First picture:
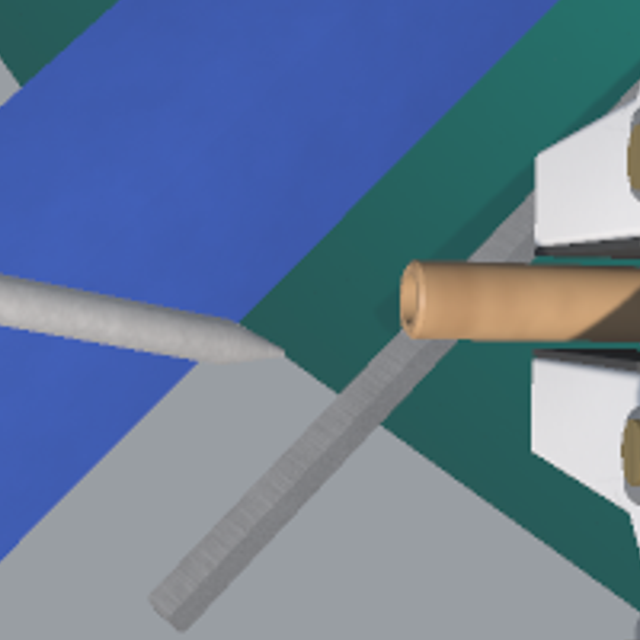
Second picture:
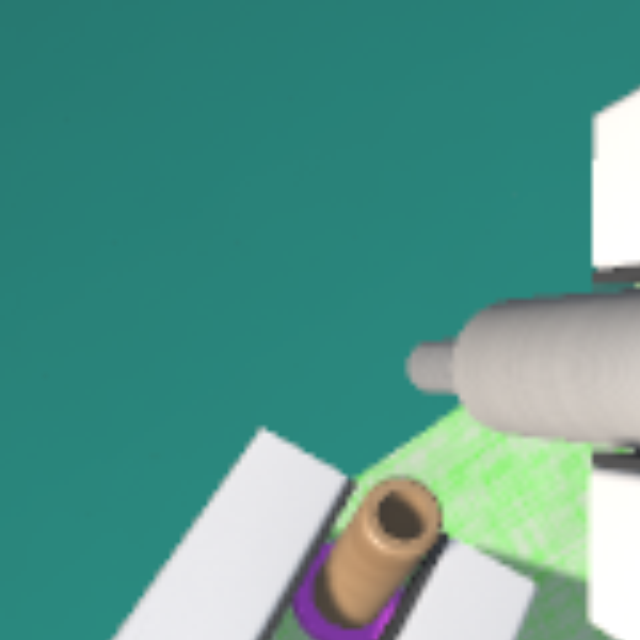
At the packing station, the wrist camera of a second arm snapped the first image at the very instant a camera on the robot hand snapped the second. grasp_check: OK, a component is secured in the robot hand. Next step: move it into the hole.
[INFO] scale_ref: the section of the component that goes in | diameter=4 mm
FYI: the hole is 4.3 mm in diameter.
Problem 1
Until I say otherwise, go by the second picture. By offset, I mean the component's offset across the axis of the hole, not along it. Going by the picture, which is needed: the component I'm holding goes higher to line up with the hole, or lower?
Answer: lower
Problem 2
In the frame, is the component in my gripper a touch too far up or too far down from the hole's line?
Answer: up
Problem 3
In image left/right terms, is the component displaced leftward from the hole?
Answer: Yes
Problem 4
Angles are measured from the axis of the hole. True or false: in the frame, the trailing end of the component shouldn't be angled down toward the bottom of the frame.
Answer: True
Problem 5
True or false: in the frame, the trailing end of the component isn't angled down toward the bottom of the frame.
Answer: False
